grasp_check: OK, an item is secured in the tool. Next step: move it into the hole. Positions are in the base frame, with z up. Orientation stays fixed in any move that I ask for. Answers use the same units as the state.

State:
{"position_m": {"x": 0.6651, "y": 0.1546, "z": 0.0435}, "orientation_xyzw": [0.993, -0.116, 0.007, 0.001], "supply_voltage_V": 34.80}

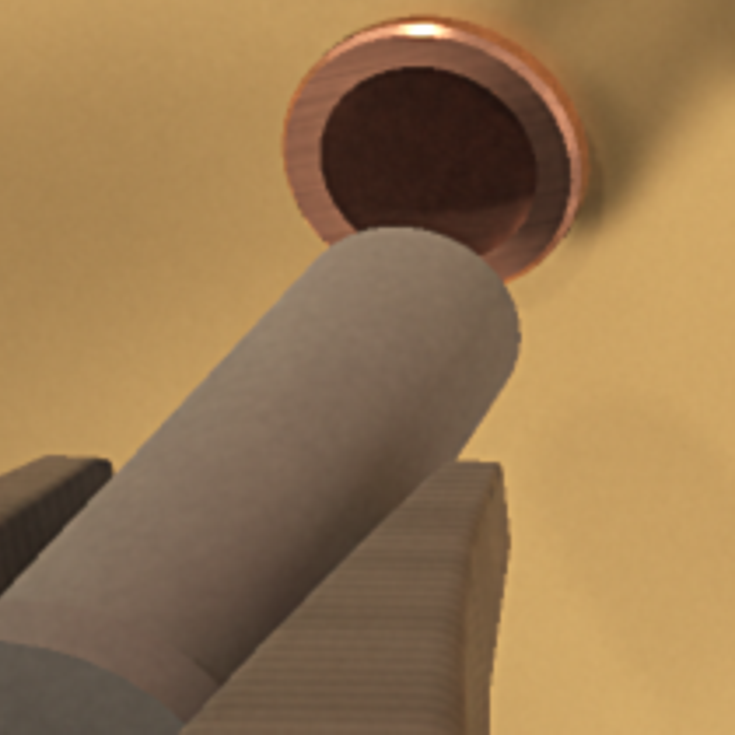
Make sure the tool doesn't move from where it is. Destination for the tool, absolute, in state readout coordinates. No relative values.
{"x": 0.6651, "y": 0.1546, "z": 0.0435}
